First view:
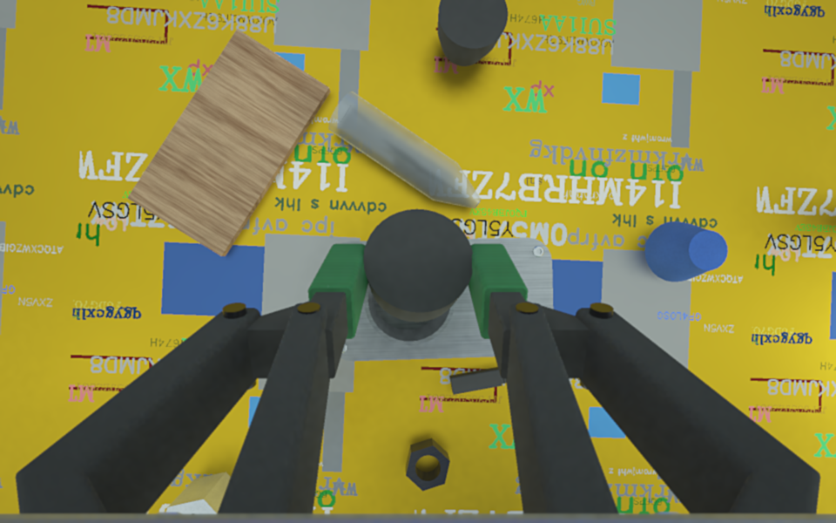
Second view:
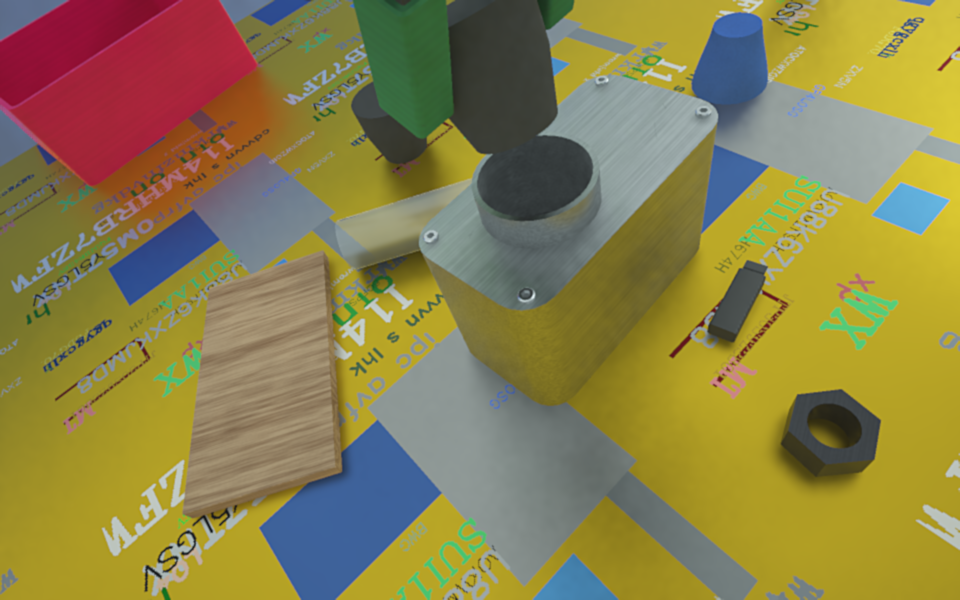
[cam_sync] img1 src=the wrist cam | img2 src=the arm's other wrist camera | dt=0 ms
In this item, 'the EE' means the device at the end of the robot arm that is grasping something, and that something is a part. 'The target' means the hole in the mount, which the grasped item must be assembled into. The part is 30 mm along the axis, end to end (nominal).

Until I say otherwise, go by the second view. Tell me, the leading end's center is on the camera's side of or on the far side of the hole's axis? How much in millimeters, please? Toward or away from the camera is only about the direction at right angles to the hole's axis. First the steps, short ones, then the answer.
Leading end at (515, 128), hole at (533, 173)
Gap along the axis ≈ 11.9 mm
Pushed straight in, it lands at (523, 166)
Its miss has a component of 9.8 px away from the camera
Scale that way ≈ 2.56 px/mm
Offset = 9.8 / 2.56 = 3.8 mm
=> Far side, 3.8 mm
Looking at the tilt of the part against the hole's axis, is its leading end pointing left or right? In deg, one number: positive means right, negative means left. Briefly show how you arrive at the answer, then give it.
Leading end at (515, 128)
20 mm back along its center line: (480, 49)
If it were straight, that would be at (499, 53)
The difference has a component of 18.6 px left
At about 4.56 px/mm, that's 18.6 / 4.56 = 4.1 mm
Its tail end leans asin(4.1 / 20) = 12° that way, so its leading end points right
=> 12
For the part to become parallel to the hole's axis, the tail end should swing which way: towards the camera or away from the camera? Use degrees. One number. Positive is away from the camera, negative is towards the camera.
-17
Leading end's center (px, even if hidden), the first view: (413, 289)
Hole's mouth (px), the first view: (409, 299)
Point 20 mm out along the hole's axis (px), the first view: (411, 304)
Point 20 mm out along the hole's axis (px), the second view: (521, 107)
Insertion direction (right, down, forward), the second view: [0.22, 0.57, 0.79]
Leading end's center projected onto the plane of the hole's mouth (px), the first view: (411, 287)
